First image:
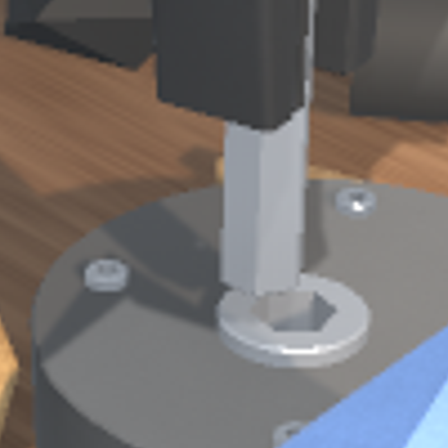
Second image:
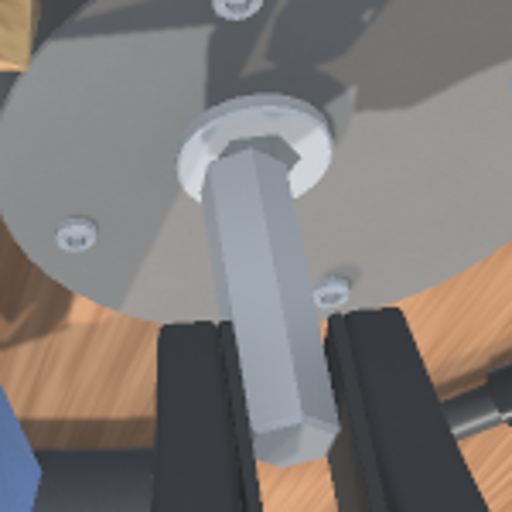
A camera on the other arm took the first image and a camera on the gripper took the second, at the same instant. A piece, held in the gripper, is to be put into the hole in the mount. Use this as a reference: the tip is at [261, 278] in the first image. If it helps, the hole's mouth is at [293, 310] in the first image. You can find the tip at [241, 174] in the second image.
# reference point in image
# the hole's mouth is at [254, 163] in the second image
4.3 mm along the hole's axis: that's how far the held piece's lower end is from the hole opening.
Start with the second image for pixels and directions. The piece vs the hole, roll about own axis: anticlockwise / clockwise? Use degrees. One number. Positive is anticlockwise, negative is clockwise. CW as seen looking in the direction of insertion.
18

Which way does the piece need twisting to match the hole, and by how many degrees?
Clockwise, 18°

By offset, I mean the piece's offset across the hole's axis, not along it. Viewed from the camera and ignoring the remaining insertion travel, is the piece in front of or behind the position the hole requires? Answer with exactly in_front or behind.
in_front

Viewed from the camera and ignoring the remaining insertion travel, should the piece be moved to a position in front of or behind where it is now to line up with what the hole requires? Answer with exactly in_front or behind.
behind

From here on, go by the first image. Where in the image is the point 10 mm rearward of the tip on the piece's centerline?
[264, 201]

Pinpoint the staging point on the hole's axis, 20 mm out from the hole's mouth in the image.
[301, 154]

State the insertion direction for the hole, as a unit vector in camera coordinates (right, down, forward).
[-0.03, 0.79, 0.62]

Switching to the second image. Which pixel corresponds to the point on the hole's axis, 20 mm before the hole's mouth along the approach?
[281, 301]

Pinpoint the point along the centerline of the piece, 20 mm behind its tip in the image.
[267, 318]

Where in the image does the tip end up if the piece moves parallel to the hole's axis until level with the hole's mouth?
[236, 146]

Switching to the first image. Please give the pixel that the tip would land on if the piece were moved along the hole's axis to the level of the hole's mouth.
[260, 310]

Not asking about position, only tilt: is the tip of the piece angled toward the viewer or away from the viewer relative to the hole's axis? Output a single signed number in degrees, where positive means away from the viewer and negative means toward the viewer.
0
